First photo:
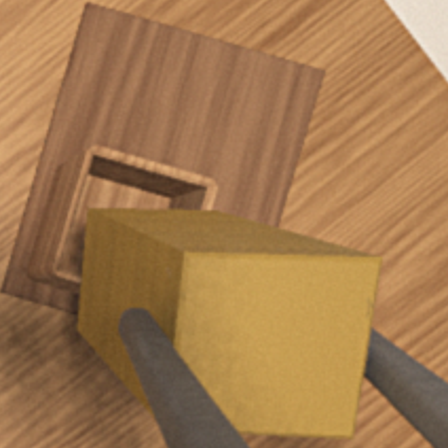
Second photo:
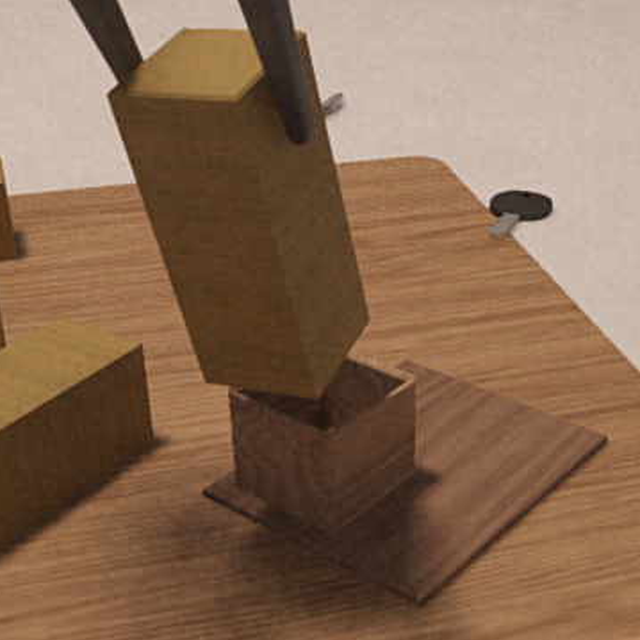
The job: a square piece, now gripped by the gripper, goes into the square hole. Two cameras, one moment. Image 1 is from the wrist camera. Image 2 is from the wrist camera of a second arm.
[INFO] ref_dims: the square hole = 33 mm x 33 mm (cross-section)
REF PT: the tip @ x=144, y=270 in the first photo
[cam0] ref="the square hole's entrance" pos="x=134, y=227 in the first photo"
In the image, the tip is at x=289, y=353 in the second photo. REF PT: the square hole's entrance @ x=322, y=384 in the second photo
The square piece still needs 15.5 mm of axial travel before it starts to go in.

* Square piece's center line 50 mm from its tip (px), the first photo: x=209, y=310
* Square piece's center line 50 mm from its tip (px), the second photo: x=242, y=186
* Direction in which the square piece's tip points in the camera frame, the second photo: [0.15, 0.78, 0.61]
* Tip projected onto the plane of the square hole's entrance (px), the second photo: x=292, y=404
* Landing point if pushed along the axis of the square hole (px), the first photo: x=124, y=273
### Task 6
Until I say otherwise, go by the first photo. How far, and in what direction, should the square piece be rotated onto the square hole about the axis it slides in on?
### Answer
15 degrees clockwise
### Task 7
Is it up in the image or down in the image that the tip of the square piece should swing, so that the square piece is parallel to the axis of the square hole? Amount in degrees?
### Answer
Down, 11 degrees
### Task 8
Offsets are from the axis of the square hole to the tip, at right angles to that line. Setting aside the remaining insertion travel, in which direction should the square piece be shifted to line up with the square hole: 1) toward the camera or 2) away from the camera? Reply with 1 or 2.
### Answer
2
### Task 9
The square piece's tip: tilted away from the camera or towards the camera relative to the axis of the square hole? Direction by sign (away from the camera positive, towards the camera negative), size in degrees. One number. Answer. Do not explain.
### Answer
7
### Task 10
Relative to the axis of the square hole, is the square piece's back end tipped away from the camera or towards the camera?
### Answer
Towards
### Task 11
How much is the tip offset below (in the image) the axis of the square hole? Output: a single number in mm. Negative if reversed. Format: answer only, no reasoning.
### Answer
11.8
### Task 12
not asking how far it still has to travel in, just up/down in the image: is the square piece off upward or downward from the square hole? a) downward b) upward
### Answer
a
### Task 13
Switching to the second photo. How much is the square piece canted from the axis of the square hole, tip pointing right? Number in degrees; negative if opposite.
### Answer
10
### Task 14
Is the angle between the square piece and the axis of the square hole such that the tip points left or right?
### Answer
Right
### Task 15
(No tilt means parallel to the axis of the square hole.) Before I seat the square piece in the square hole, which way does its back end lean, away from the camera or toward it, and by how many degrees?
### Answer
Toward the camera, by 8 degrees.
